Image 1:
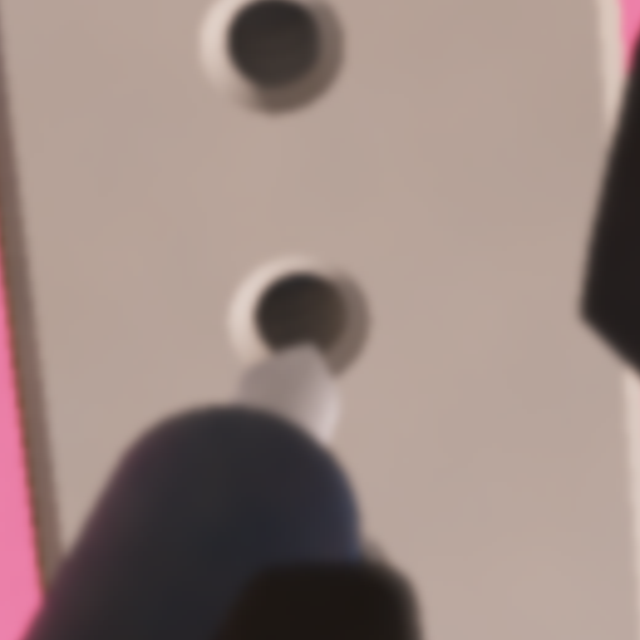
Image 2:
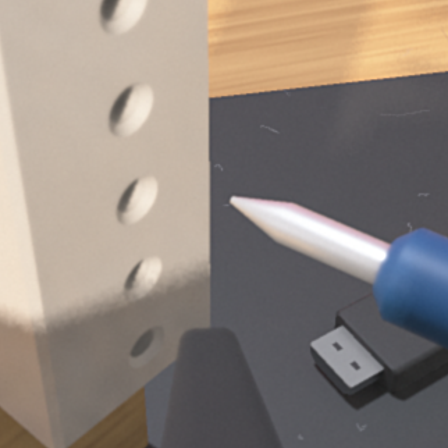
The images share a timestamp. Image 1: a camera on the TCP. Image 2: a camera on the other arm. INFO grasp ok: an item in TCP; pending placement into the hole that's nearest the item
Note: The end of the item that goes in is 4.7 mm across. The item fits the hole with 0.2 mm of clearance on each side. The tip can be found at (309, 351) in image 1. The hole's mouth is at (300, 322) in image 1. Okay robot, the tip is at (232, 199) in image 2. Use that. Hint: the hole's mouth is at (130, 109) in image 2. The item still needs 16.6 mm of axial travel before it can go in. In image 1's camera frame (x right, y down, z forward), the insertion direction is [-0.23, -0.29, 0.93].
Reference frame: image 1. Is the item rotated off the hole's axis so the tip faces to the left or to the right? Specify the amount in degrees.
11° right

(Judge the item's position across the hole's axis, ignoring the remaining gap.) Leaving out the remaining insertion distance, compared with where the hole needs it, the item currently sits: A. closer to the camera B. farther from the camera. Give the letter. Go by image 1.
A

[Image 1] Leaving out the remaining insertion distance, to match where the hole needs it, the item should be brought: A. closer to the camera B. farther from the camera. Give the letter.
B
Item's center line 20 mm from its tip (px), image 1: (240, 506)
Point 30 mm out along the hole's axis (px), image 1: (333, 527)
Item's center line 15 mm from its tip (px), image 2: (346, 249)
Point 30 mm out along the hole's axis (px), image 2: (322, 232)
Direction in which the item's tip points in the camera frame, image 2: [-0.86, -0.38, 0.34]
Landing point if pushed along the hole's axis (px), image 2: (132, 134)
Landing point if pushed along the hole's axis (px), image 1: (293, 251)
